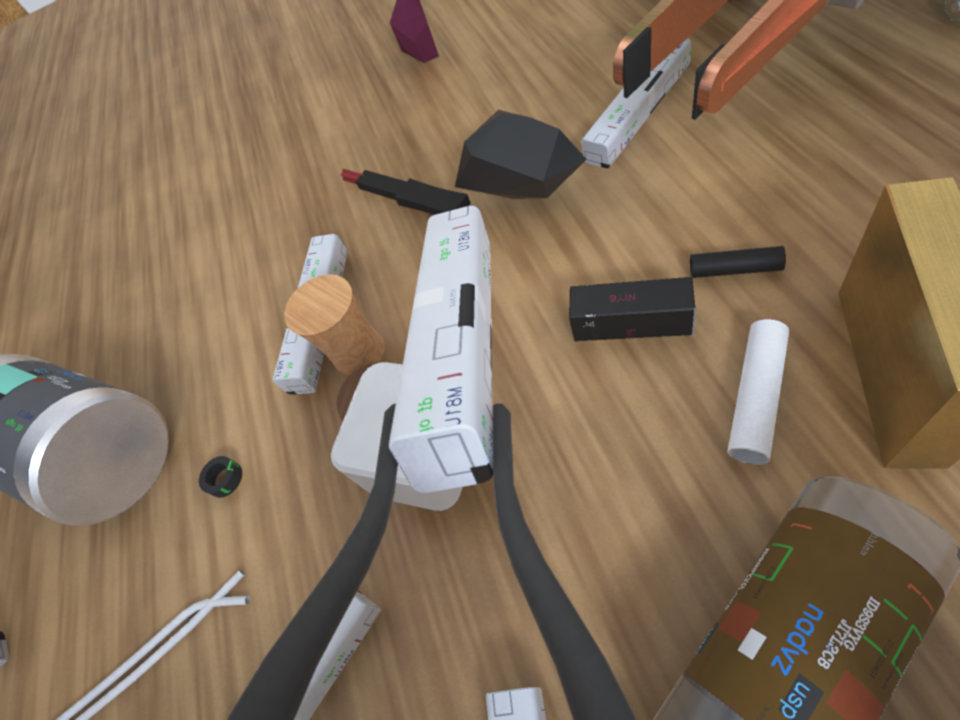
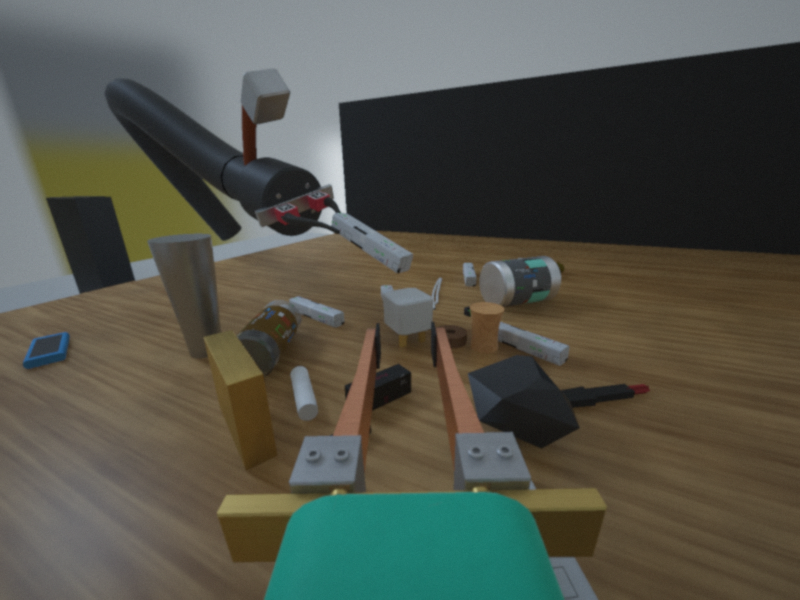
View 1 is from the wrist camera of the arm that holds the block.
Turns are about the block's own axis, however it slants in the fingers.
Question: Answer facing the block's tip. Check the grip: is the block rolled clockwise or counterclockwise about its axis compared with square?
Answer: clockwise
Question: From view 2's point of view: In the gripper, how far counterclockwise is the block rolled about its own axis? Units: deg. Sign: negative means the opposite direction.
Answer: -16
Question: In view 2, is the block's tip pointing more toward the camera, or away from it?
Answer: toward
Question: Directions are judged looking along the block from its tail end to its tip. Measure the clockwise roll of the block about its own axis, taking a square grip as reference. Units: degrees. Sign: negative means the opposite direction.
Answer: -16
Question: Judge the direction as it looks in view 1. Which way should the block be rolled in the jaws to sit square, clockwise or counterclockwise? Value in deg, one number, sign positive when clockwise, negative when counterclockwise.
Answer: 16
